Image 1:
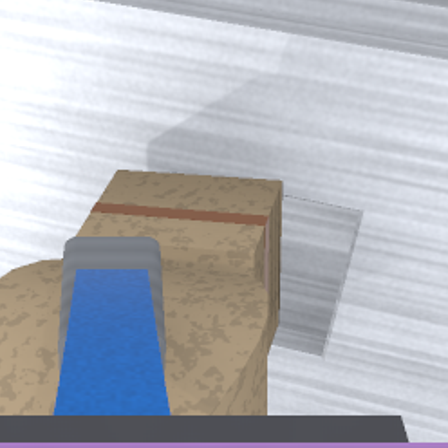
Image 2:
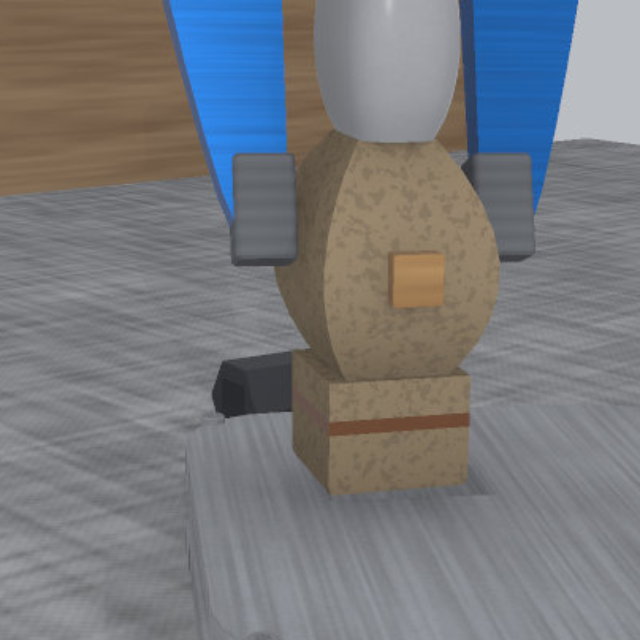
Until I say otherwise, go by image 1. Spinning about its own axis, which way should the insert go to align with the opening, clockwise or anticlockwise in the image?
It should go clockwise.
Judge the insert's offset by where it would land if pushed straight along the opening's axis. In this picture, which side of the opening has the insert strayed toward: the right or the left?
It has strayed toward the left.
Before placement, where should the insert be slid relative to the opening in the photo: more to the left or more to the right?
It should be slid more to the right.
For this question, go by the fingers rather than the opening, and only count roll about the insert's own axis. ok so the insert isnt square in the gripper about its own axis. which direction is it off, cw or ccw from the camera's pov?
ccw
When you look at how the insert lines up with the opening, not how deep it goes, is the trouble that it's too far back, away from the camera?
No
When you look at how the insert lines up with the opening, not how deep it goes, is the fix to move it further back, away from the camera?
Yes
